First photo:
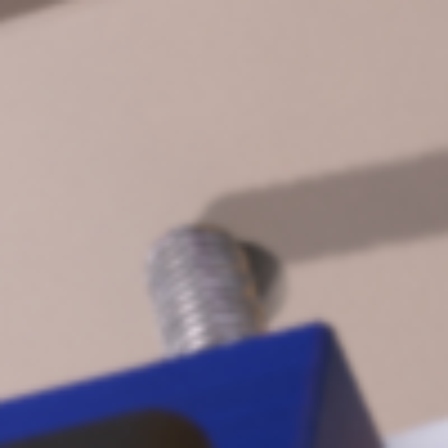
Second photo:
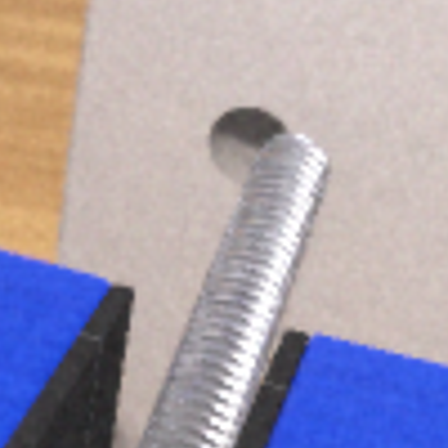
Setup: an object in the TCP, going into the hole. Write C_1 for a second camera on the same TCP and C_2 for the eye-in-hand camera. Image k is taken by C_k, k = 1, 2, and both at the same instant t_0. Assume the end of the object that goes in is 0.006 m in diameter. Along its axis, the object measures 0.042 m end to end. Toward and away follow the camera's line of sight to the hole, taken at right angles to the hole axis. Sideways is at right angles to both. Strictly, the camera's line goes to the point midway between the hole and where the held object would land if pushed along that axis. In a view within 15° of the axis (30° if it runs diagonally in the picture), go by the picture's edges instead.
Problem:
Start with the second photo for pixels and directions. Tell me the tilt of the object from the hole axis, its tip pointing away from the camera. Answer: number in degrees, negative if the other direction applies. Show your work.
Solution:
If it were straight, the object would be seen about 28° from end-on
It's seen about 37° from end-on
Its tail end leans 37 - 28 = 9° away from the camera, so its tip points towards the camera
=> -9
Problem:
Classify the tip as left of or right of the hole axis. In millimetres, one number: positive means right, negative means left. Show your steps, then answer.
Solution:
Tip at (294, 163), hole at (251, 147)
Gap along the axis ≈ 2.4 mm
Pushed straight in, it lands at (301, 149)
Its miss has a component of 45.7 px right
Scale that way ≈ 12.9 px/mm
Offset = 45.7 / 12.9 = 3.5 mm
=> 3.5
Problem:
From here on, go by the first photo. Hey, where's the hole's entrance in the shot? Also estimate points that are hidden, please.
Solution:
(232, 287)
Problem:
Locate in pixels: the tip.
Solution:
(194, 264)
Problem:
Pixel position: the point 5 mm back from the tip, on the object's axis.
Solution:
(206, 308)
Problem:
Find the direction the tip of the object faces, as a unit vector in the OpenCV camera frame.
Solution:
[-0.26, -0.47, 0.84]
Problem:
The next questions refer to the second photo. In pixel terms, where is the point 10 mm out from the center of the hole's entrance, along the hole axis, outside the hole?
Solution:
(220, 204)
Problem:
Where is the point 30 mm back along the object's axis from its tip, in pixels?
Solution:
(194, 429)
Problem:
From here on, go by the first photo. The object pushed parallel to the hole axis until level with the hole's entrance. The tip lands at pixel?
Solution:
(195, 241)
